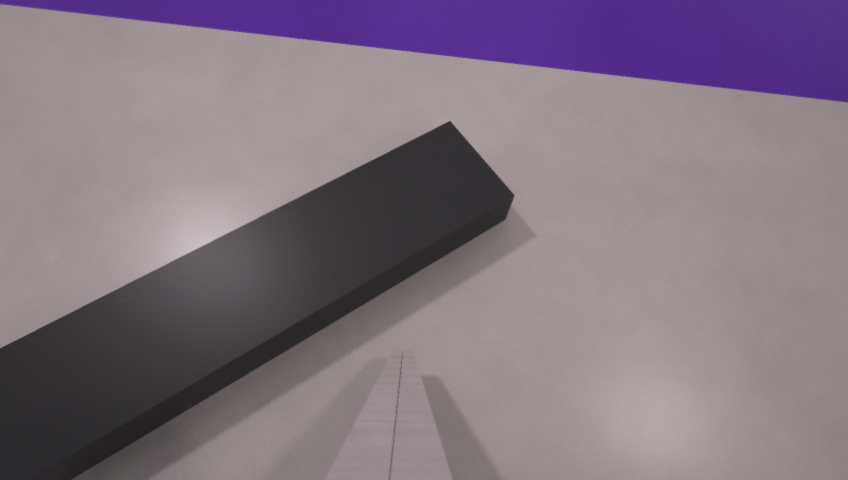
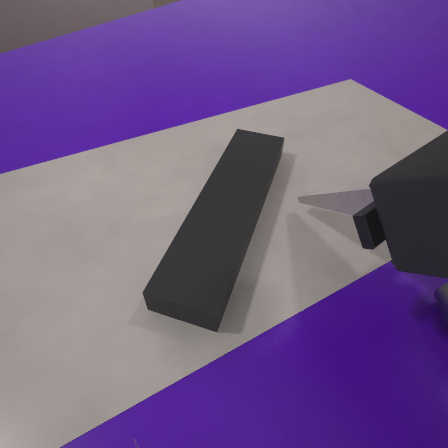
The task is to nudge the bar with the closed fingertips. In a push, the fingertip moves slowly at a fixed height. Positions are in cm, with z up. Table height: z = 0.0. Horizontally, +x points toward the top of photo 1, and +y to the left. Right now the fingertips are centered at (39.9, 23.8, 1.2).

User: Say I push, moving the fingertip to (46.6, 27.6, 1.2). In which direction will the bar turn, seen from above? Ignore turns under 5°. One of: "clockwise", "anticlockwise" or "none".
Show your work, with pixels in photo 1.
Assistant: The push goes from (403, 354) to (306, 171).
In photo 1, it goes mostly up.
The center of mass is at (280, 279). Projected to the push's height, it's at (277, 276).
The push's line passes right of the center of mass.
Pushing up, right of the center of mass, turns it counterclockwise.
Answer: anticlockwise

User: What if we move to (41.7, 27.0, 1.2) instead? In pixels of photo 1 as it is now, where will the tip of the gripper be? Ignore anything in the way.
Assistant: (304, 297)
